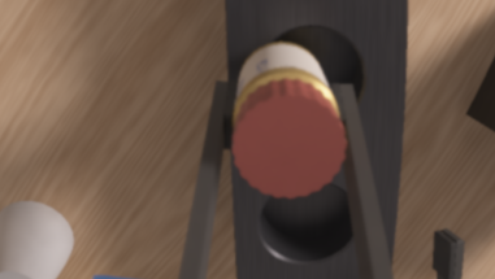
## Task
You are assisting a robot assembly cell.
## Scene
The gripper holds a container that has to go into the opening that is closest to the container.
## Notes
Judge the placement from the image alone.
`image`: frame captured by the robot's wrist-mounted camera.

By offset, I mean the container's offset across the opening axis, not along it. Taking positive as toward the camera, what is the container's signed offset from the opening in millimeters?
+1.3 mm

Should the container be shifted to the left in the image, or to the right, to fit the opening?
It should be shifted to the right.

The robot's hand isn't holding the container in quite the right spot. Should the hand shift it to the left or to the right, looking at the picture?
It should shift it to the right.

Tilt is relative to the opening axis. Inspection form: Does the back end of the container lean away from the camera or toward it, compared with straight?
The back end leans 3° toward the camera.
